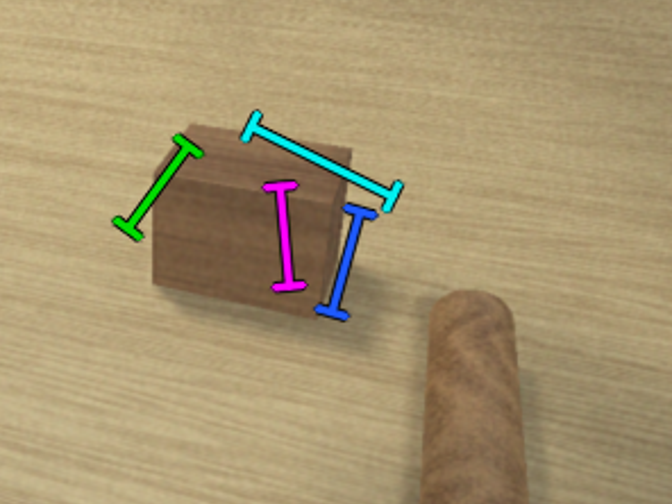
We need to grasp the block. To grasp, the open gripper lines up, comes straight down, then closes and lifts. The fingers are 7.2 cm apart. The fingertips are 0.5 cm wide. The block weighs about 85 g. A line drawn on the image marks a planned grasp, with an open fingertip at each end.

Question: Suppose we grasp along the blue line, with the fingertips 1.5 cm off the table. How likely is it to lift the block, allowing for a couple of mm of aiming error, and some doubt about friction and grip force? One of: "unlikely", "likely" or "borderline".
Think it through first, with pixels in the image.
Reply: Open fingertips: [331, 312] and [360, 211]
Way in: clear.
Between the pads: nothing. They close 0.3 cm to the side of it.
Answer: unlikely
